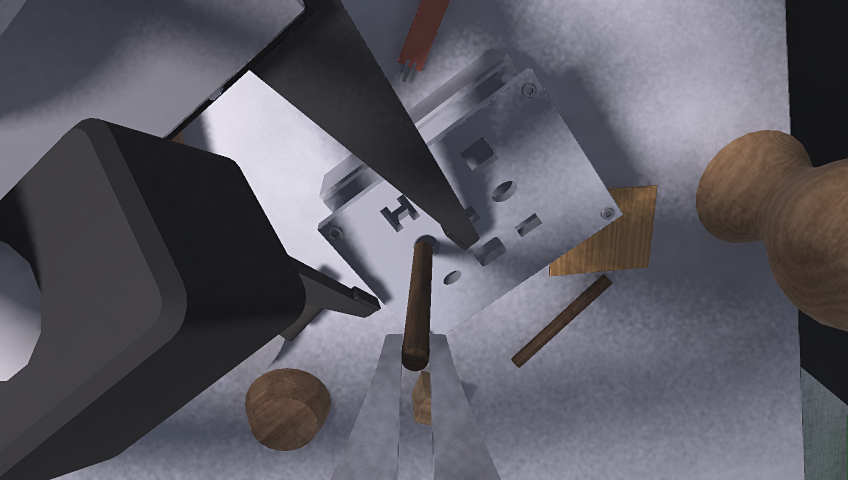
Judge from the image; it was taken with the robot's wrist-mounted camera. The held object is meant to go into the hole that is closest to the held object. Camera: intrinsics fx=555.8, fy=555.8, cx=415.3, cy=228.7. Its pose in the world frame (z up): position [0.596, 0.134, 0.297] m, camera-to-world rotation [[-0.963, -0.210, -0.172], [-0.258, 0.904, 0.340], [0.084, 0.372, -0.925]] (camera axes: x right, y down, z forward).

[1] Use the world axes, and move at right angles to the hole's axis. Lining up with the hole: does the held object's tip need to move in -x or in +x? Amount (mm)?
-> -x, 2 mm
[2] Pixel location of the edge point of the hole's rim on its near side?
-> (424, 236)
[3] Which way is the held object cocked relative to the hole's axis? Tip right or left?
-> right
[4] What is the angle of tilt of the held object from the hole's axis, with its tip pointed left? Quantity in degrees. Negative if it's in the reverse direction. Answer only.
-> -7
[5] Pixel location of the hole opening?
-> (427, 246)
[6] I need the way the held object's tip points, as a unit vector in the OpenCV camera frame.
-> [0.04, -0.37, 0.93]
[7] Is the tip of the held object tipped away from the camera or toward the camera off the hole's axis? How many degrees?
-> away, 2 deg
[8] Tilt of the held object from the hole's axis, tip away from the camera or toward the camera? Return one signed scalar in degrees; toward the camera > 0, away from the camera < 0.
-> -2
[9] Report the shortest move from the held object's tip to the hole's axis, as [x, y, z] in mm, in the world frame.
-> [-2.0, -0.2, 0.0]
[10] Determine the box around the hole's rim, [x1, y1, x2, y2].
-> [415, 235, 438, 257]
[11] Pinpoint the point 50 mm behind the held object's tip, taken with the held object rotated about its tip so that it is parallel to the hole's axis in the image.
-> (437, 310)
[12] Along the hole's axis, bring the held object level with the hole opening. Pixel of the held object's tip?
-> (422, 245)
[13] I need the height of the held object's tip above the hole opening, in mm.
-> 4 mm
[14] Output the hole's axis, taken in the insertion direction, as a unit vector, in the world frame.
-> [0.00, 0.00, -1.00]
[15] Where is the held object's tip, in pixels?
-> (423, 249)
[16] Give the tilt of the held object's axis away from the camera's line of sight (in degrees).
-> 24 deg
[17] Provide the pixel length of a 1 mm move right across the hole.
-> 2.3
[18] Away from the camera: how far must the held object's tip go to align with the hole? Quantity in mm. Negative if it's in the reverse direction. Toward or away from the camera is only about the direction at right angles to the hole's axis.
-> 1
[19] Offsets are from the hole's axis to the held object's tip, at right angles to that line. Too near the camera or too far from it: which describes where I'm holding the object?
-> Too near the camera.
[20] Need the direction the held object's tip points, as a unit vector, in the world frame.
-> [-0.13, -0.03, -0.99]
